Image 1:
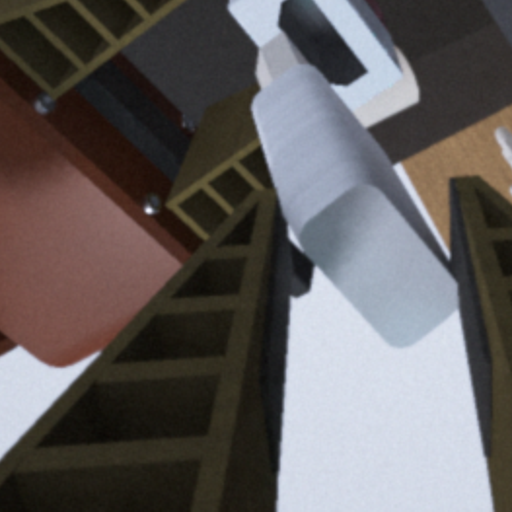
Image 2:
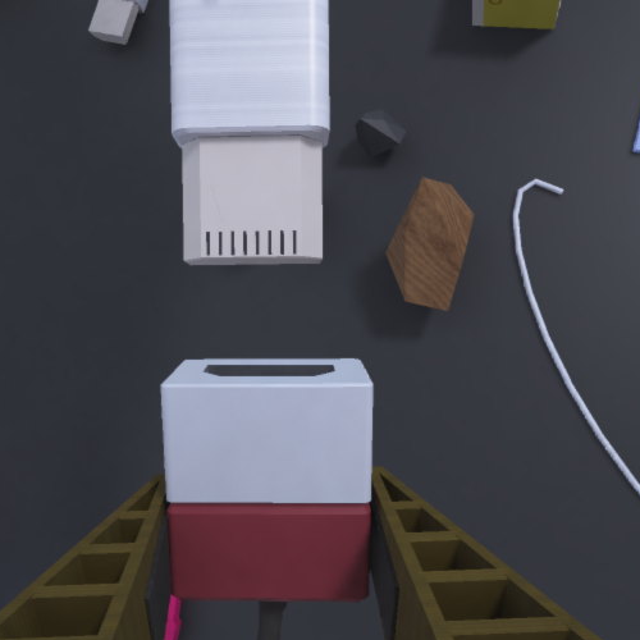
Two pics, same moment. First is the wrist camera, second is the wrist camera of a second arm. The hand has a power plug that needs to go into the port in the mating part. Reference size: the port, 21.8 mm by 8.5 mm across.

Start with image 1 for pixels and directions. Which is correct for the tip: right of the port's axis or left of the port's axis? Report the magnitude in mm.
4.3 mm left
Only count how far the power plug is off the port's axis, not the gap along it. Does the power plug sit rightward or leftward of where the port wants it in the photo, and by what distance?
Leftward, 4.3 mm
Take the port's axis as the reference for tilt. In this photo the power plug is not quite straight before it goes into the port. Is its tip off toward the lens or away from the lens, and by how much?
Away from the lens, 4°
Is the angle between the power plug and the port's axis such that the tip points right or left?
Left
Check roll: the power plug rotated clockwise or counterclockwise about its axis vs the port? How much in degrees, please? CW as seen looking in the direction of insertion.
0 degrees
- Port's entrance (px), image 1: (318,42)
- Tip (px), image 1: (300,90)
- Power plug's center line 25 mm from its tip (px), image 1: (330,154)
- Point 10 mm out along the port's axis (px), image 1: (322,65)
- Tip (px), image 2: (253,261)
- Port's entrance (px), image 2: (269,370)
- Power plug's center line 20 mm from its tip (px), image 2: (251,130)
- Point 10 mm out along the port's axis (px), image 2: (268,310)
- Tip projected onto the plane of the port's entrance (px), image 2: (255,375)
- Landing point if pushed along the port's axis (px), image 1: (296,46)
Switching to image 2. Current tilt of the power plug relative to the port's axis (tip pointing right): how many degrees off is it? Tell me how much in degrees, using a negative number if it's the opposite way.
0
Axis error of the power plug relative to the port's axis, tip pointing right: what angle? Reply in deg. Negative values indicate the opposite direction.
0
